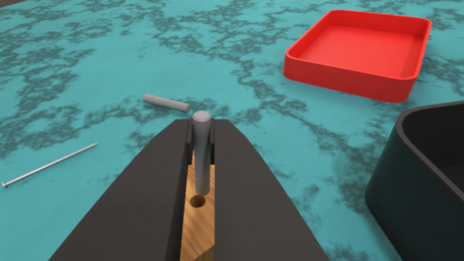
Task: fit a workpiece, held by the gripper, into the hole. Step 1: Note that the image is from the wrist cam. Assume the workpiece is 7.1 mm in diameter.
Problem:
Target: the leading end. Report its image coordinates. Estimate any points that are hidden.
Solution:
(202, 191)
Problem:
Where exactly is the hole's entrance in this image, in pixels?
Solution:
(197, 201)
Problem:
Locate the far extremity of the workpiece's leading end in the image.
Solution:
(202, 186)
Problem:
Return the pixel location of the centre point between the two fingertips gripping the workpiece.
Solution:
(202, 128)
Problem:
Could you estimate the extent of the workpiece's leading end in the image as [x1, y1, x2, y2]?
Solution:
[197, 186, 208, 195]
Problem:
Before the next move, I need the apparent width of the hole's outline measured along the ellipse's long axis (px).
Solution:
16 px
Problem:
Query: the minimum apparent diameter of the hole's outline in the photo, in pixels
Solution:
13 px
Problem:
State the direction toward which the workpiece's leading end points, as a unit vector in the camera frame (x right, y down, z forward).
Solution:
[-0.03, 0.75, 0.66]
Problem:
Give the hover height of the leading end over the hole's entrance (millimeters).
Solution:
7.6 mm
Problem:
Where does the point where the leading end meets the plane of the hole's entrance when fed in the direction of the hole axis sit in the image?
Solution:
(204, 200)
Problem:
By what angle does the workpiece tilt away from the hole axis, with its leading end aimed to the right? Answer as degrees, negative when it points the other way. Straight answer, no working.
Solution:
-5.0
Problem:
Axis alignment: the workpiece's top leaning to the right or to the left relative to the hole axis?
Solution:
right
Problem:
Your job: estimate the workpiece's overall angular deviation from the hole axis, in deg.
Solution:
5.1°
